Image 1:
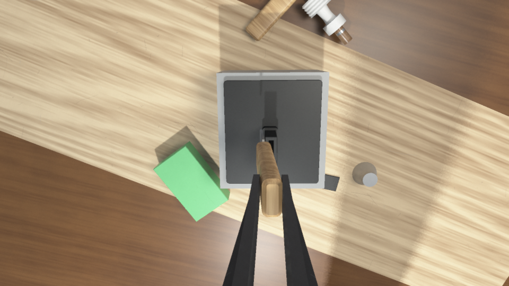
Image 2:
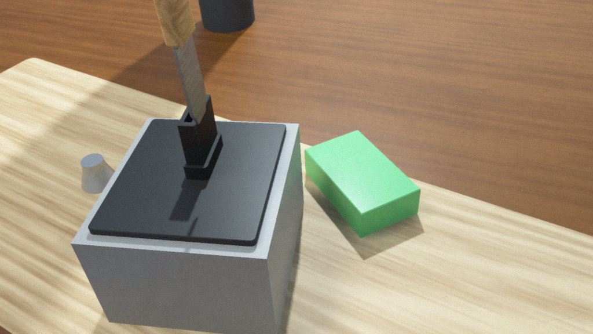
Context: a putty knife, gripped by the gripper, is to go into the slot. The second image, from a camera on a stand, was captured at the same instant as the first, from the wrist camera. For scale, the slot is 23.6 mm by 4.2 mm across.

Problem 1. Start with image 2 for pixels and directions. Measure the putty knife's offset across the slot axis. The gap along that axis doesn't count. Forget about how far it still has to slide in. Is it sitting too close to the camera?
Yes
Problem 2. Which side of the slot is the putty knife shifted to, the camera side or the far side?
The camera side, 15.0 mm.
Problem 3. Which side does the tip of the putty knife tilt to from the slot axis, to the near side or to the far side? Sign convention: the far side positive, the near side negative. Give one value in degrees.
-1
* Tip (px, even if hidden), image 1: x=260, y=140
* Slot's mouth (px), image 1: x=271, y=154
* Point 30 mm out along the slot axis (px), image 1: x=272, y=165
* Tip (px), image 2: x=201, y=117
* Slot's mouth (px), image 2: x=194, y=109
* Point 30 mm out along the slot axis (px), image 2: x=183, y=57
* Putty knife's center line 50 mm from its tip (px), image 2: x=177, y=22
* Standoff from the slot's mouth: 4.1 mm
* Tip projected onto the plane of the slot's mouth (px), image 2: x=203, y=123
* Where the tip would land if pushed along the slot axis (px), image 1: x=260, y=139
